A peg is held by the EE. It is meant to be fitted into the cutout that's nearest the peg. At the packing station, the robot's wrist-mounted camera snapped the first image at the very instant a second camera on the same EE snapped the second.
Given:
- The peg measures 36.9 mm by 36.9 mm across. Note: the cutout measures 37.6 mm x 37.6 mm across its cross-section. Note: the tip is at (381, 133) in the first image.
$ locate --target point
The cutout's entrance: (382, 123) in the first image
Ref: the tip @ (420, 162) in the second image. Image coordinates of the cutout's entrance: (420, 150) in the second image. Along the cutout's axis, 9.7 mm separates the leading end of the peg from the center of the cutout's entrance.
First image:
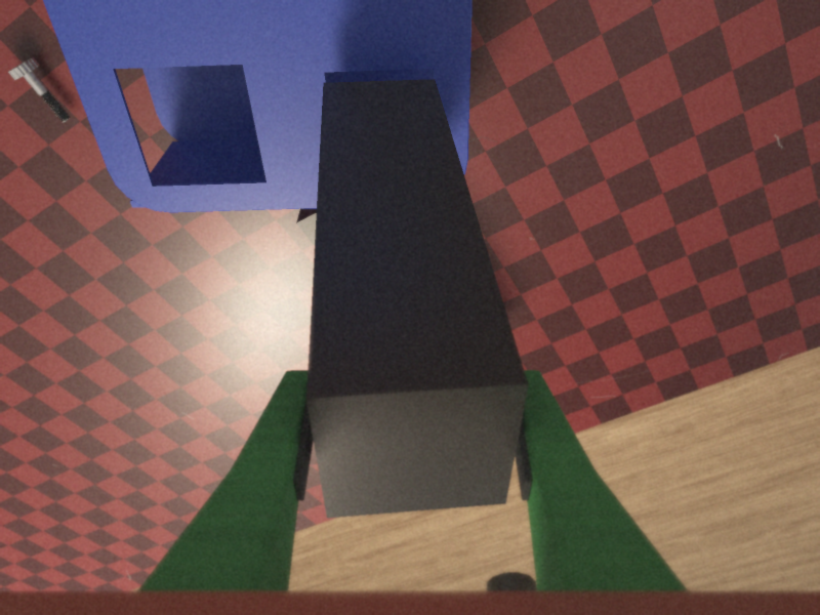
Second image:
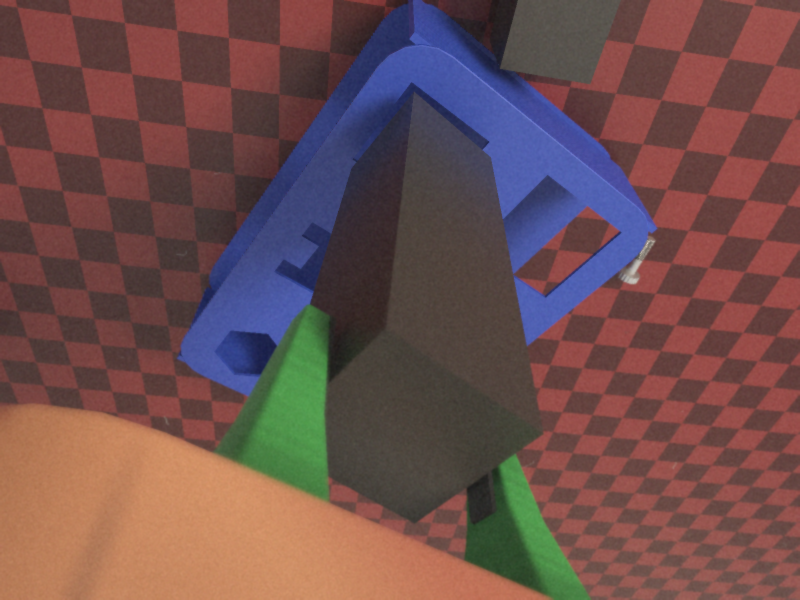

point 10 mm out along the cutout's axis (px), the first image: (381, 134)
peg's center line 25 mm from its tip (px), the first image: (385, 167)
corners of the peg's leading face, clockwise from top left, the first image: (323, 82), (434, 79), (432, 178), (332, 182)
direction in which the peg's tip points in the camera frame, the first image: [-0.09, -0.66, 0.75]
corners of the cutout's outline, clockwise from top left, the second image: (411, 81), (489, 141), (428, 210), (352, 159)
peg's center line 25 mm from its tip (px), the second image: (418, 190)
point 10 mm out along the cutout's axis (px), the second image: (421, 162)
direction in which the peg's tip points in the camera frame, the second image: [0.05, -0.57, 0.82]
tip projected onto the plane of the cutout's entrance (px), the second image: (419, 151)
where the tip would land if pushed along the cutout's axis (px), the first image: (382, 122)

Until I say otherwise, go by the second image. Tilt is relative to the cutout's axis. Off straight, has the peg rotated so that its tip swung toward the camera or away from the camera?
Away from the camera

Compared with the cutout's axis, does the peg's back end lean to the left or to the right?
left

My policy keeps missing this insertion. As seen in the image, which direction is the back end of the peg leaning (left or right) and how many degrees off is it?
Left, 3 degrees

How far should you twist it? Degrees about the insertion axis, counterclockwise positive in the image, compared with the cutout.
+2

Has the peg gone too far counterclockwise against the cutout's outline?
No

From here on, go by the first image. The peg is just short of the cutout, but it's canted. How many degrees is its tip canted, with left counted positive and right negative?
+5°

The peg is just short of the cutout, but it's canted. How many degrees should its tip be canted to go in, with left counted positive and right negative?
-5°
